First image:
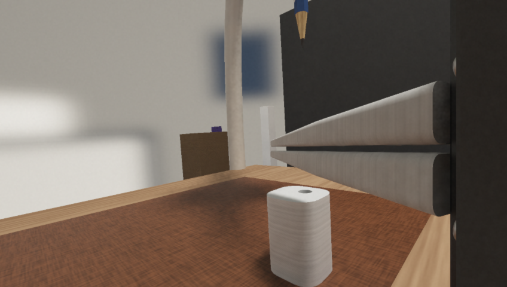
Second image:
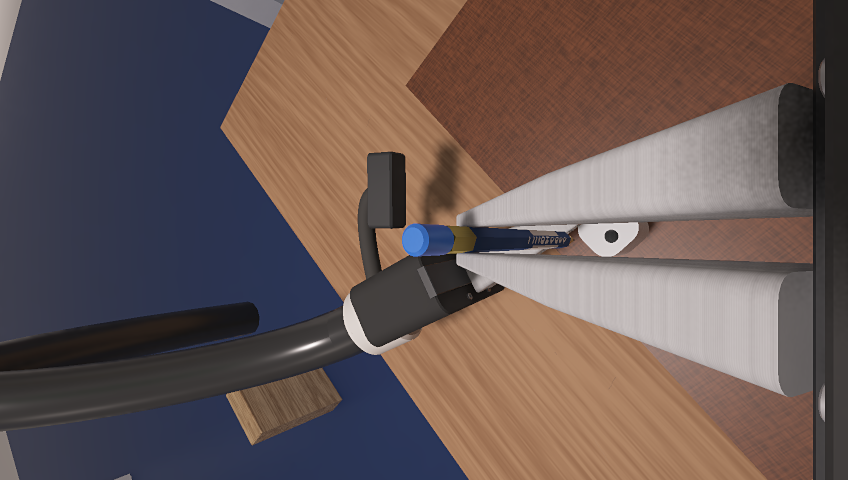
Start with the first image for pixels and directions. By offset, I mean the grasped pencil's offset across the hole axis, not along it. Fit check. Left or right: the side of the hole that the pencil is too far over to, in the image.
Right
